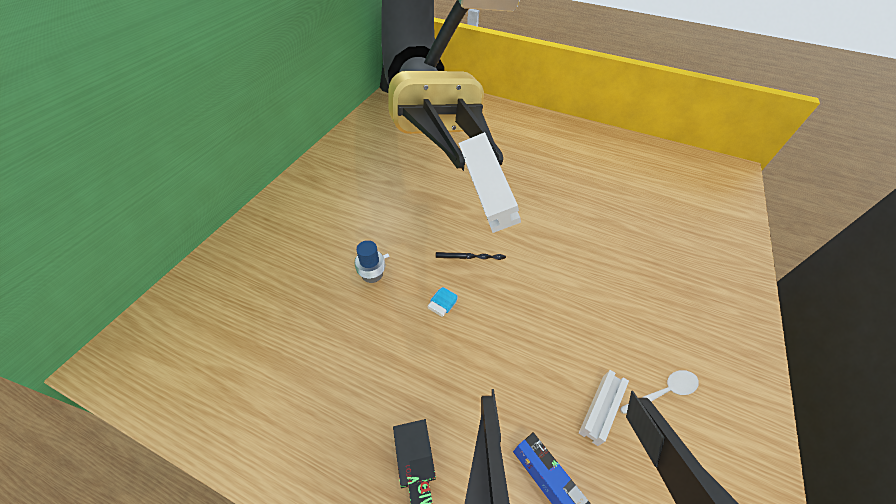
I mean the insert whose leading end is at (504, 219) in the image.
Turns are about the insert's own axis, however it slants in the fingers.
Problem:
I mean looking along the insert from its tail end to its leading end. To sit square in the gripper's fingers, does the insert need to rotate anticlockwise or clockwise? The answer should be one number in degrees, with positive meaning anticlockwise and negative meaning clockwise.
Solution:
+26.5
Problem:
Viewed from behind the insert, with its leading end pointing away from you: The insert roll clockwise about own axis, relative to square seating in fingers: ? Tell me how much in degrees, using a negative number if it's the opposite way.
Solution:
+26.5
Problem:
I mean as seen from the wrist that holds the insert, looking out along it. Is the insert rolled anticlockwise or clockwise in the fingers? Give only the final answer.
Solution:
Clockwise
